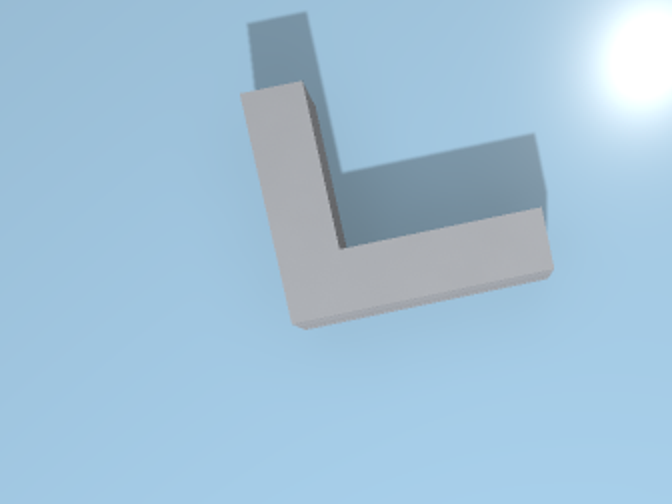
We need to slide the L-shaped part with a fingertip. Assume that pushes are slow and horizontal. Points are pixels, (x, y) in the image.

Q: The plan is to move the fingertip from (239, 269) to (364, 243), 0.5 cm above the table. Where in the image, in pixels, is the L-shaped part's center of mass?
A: (372, 236)

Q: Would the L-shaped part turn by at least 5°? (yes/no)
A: no
